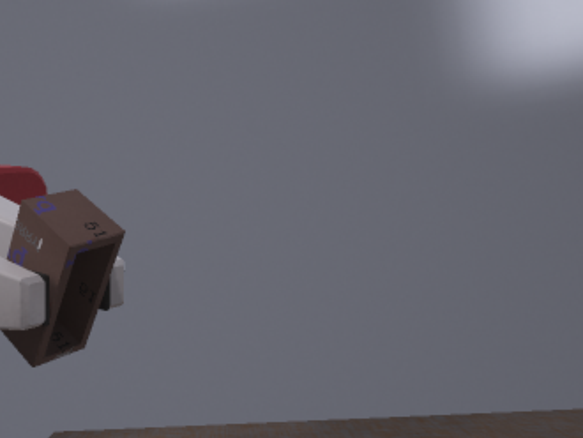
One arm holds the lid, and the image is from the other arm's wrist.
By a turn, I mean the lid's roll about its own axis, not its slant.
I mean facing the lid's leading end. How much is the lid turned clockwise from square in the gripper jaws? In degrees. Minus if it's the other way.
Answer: -6
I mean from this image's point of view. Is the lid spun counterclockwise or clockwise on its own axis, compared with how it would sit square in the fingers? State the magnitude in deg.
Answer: 6° counterclockwise
